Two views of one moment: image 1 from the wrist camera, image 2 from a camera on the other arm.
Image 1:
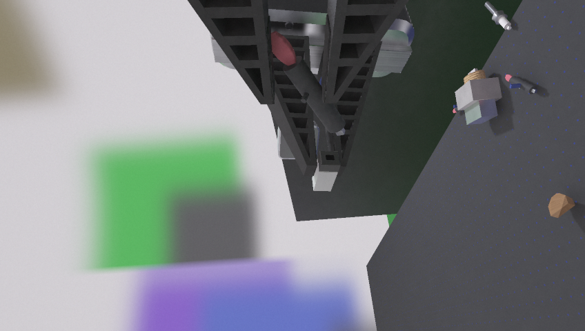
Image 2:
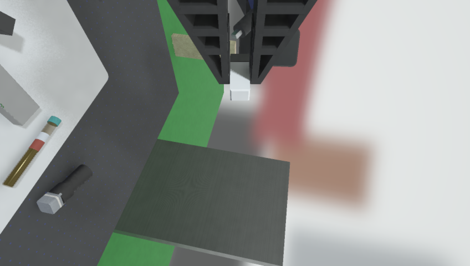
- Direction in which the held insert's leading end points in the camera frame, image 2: [-0.62, 0.73, -0.27]
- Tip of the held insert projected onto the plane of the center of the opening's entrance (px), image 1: x=335, y=151
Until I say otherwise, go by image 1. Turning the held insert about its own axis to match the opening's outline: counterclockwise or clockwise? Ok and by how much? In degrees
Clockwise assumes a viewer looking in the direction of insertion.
Can't tell exactly from this view: somewhere between 6 deg clockwise and 33 deg counterclockwise. I'd look again from closer, or from another side.
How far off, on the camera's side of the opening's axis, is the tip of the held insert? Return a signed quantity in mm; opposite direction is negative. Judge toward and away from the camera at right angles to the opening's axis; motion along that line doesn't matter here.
-4.3
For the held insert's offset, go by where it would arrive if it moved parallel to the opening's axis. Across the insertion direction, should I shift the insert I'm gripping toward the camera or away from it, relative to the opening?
I should shift it toward the camera.
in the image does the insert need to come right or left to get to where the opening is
left
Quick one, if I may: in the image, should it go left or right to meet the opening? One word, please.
left
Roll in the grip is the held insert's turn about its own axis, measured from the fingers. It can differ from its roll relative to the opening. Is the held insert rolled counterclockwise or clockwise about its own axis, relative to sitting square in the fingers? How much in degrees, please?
Can't tell exactly from this view: probably between 51 deg clockwise and 11 deg clockwise. A closer look or another angle would help.
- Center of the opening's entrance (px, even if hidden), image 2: x=239, y=59
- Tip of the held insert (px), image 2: x=233, y=36
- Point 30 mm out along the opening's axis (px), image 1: x=345, y=110
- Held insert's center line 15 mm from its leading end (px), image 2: x=250, y=19
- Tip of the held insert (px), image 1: x=341, y=133
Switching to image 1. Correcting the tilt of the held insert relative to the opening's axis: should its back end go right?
Yes
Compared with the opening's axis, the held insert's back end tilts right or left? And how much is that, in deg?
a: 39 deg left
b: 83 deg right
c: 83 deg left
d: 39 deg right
a
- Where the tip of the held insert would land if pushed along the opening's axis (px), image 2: x=233, y=54
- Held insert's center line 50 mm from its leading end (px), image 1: x=275, y=39
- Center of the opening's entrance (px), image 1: x=330, y=157
